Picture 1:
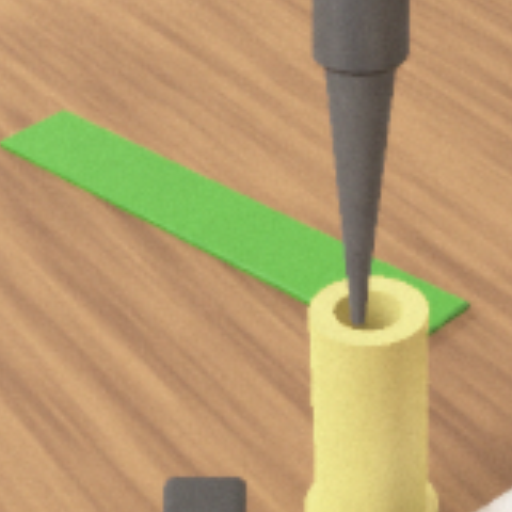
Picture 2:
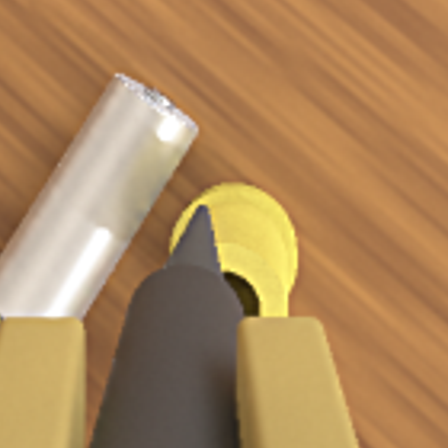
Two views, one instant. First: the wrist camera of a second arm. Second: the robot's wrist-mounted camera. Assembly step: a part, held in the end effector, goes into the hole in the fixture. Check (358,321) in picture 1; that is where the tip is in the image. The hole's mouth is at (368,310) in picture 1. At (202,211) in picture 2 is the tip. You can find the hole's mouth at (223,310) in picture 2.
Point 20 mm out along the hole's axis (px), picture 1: (366,201)
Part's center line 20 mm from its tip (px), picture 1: (359,196)
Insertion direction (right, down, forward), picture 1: [0.06, 0.78, 0.62]
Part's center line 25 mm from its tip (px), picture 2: (193,273)
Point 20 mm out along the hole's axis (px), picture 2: (217,346)
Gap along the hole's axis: 8.7 mm
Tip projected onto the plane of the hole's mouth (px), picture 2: (205,202)
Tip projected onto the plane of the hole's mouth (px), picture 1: (359,368)
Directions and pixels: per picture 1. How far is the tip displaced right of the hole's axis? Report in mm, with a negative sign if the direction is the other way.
-1.6
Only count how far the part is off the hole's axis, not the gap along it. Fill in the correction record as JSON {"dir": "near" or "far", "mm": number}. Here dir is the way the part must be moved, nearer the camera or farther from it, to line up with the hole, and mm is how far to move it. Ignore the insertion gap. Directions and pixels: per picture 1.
{"dir": "far", "mm": 15.1}
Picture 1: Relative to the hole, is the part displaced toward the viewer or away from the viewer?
Toward the viewer
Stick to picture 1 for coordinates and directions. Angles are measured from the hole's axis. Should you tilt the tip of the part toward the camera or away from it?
away
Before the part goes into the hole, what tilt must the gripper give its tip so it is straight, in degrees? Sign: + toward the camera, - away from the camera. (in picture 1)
-8°
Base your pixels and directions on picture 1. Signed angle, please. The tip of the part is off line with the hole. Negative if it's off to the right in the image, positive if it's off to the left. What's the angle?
2°
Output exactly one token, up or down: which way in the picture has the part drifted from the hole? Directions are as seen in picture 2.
up
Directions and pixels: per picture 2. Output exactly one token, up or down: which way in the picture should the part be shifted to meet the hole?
down
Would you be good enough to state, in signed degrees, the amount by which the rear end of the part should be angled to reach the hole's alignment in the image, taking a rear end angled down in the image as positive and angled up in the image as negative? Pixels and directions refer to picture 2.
-8°
